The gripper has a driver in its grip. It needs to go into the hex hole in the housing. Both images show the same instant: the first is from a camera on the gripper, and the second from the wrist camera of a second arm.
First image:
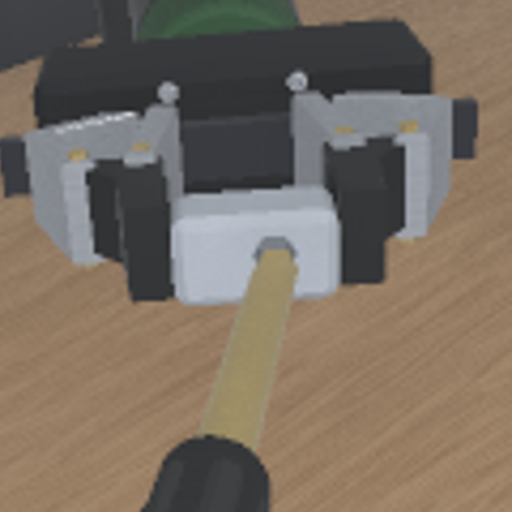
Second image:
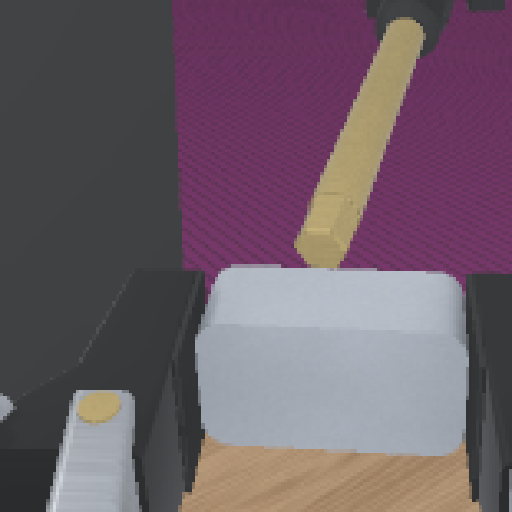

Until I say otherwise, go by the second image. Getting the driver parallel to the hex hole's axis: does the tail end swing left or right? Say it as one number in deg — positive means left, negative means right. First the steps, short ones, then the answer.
Tip at (319, 249)
50 mm back along its center line: (378, 103)
If it were straight, that would be at (342, 117)
The difference has a component of 32.3 px right
At about 4.85 px/mm, that's 32.3 / 4.85 = 6.7 mm
Its tail end leans asin(6.7 / 50) = 8° that way, so its tip points left
Answer: 8
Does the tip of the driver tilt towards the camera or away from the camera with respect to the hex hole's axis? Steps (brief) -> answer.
Tip at (319, 249)
50 mm back along its center line: (378, 103)
If it were straight, that would be at (342, 117)
The difference has a component of 21.4 px towards the camera
At about 4.41 px/mm, that's 21.4 / 4.41 = 4.9 mm
Its tail end leans asin(4.9 / 50) = 6° that way, so its tip points away from the camera
Answer: away
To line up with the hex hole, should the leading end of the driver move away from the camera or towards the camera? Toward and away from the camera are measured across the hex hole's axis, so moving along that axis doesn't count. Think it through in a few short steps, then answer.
The second image: tip at (319, 249), hex hole at (311, 307)
The first image: tip at (276, 267), hex hole at (274, 254)
Let g be the gap along the axis, d the offset away from the second image's camera, and s the offset to the right in the second image
s ≈ -0.2 mm
In the second image it looks 9.1 mm out along the axis: 0.6 g - 0.8 d = 9.1
In the first image it looks 2.5 mm out along the axis: 0.4 g + 0.91 d + 0.08 s = 2.5
Solving: g = 11.9 mm, d = -2.5 mm
Answer: away
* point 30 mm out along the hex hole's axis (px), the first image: (283, 317)
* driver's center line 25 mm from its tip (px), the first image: (263, 314)
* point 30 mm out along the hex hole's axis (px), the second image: (328, 205)
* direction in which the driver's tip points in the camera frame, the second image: [-0.24, 0.47, -0.85]
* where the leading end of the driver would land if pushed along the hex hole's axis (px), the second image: (312, 294)
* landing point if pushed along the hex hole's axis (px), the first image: (273, 244)
